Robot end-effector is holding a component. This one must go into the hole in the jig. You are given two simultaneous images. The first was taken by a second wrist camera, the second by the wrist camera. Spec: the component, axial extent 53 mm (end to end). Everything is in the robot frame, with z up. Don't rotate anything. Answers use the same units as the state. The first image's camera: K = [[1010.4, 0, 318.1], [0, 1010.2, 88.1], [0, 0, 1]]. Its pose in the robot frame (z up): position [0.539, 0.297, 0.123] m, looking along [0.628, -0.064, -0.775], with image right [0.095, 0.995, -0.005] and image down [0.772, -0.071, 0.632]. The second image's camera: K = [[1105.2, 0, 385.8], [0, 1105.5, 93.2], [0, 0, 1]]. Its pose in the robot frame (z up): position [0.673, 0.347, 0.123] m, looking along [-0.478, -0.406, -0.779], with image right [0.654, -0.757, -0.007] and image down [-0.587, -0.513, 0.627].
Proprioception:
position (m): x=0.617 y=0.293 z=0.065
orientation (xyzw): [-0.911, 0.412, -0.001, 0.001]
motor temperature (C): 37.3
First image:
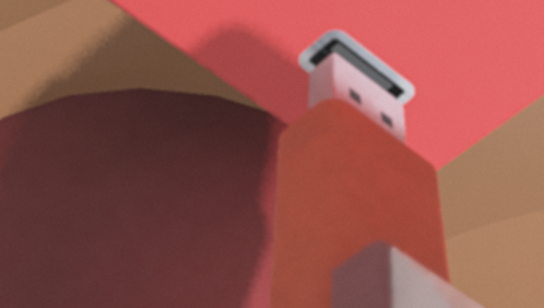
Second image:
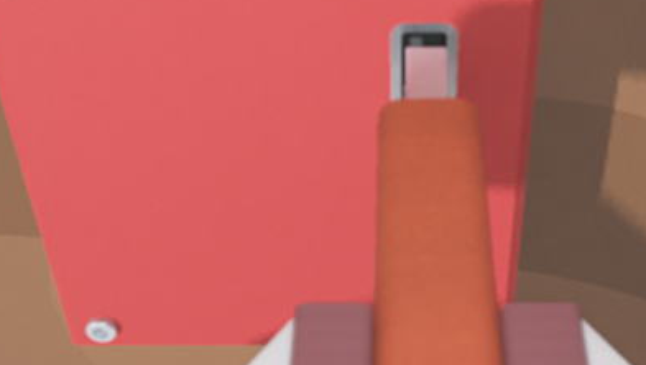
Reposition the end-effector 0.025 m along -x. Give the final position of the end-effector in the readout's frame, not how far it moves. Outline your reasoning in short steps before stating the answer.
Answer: Now at x=0.617 y=0.293 z=0.065
Move by x=-0.025 y=0.000 z=0.000
x: 0.617 - 0.025 = 0.592
y: 0.293 + 0.000 = 0.293
z: 0.065 + 0.000 = 0.065
=> x=0.592 y=0.293 z=0.065
